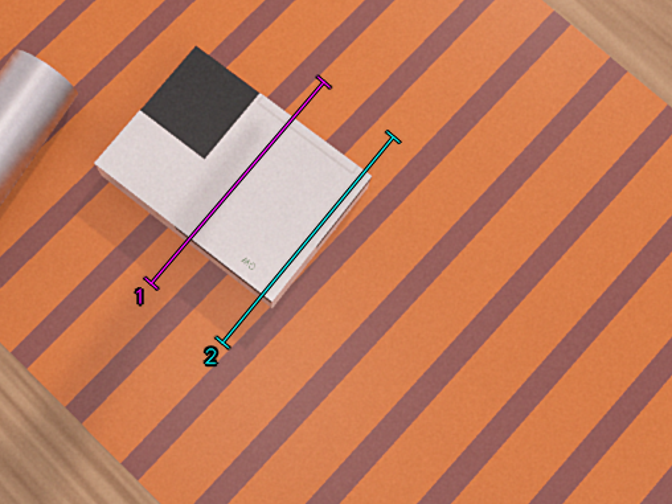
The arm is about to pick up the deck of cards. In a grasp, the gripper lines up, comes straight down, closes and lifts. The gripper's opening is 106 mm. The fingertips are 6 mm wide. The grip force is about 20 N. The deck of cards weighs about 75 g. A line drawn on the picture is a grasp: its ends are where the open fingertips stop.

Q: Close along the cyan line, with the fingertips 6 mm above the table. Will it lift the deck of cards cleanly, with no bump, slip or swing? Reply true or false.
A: true
